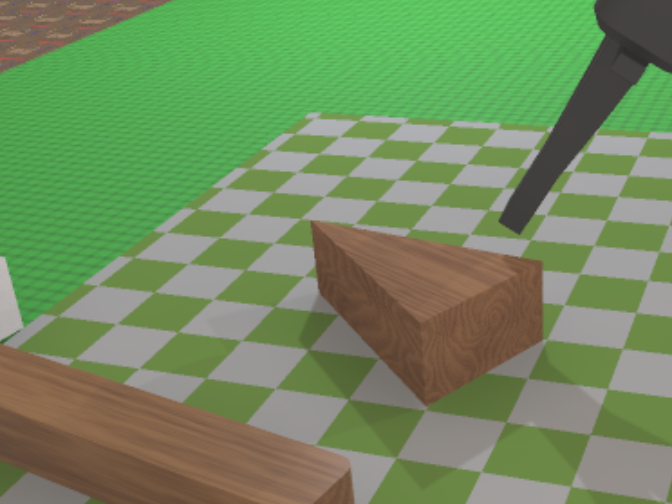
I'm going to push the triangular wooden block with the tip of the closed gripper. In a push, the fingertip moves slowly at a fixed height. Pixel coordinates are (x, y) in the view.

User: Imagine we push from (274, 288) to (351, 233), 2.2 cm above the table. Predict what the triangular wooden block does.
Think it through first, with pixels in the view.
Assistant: In the view, it goes mostly right.
The center of mass is at (422, 304). Projected to the push's height, it's at (421, 291).
The push's line passes above the center of mass.
Pushing right, above the center of mass, turns it clockwise.
Answer: It slides, and turns clockwise by about 25° (seen from above).
